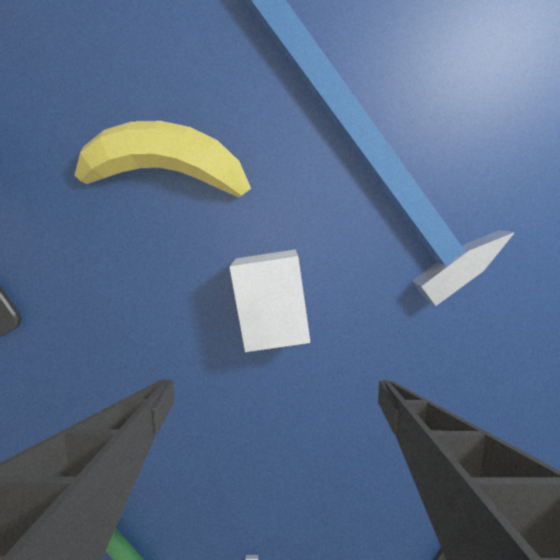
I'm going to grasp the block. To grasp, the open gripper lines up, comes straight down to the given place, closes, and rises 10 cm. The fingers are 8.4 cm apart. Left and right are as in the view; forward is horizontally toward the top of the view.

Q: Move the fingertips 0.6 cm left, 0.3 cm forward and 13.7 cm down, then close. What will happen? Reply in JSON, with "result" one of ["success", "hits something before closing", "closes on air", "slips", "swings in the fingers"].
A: {"result": "success"}
